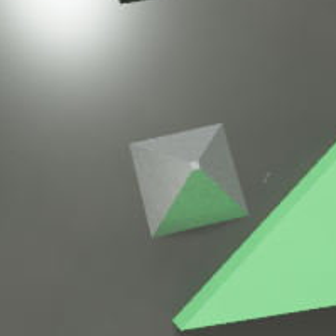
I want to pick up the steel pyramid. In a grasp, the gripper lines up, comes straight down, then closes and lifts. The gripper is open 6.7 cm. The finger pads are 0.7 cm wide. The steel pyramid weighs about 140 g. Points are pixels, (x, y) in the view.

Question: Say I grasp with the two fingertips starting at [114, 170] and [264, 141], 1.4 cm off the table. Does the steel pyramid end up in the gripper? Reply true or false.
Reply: false
